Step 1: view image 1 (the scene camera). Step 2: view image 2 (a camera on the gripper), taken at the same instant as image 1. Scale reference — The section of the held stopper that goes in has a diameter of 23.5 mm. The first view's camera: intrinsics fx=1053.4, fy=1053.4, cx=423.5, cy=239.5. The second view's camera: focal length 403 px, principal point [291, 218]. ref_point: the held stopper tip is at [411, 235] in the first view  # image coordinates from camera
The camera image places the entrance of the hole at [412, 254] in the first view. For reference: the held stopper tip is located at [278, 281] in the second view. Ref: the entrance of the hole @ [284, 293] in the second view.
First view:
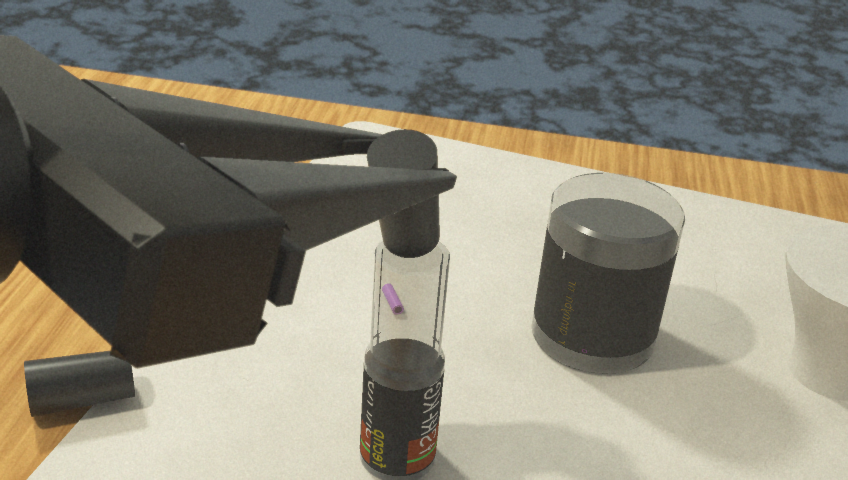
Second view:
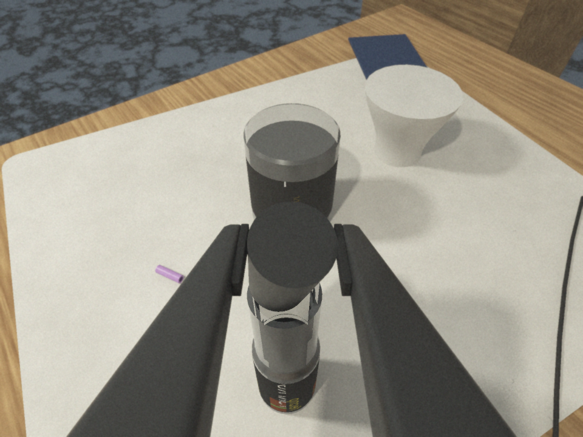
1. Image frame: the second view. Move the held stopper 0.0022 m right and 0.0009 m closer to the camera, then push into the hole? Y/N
No. Tilt the held stopper's rear end 6 degrees left and 18 degrees farther from the camera, pivoting on its tip. Then make that move, and guide it straight in.
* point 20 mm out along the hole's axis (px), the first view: [415, 209]
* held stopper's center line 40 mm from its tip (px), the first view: [403, 162]
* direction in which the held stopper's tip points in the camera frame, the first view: [0.06, 0.64, 0.77]
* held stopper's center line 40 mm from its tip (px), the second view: [291, 248]
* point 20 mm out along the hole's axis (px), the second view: [283, 264]
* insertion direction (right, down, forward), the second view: [0.00, 0.64, 0.77]
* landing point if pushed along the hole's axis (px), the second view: [278, 291]
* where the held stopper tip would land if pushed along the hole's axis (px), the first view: [410, 251]
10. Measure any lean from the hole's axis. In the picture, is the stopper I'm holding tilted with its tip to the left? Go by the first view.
No
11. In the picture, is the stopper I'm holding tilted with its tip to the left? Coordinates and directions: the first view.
No
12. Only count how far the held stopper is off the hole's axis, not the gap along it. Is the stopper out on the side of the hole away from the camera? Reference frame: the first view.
Yes
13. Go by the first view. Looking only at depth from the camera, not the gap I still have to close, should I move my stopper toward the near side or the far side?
Toward the near side.
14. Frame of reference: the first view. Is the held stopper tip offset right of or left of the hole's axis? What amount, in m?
left, 0.0010 m
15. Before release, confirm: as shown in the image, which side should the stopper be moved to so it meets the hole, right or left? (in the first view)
Right
